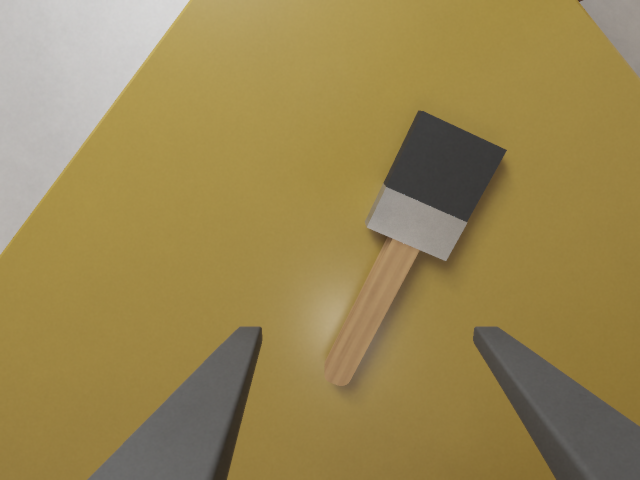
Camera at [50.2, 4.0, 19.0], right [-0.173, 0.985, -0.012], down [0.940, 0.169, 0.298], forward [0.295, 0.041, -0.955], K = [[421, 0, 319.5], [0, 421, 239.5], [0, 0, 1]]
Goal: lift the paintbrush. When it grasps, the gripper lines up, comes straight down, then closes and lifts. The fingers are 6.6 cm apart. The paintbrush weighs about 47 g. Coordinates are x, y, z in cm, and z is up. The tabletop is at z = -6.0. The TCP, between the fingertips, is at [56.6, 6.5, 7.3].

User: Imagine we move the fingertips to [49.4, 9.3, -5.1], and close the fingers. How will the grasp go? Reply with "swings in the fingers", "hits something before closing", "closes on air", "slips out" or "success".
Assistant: slips out

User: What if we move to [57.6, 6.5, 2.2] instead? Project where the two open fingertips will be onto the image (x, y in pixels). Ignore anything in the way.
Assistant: [275, 293] and [427, 293]

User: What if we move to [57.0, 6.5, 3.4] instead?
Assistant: [274, 292] and [438, 292]

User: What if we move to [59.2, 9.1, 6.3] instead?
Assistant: [329, 393] and [514, 393]

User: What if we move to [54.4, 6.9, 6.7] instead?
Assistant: [287, 263] and [500, 263]

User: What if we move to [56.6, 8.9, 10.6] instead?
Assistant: [344, 420] and [619, 420]

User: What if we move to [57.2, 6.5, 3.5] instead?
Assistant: [273, 298] and [437, 298]

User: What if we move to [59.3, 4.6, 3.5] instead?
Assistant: [222, 336] and [381, 336]
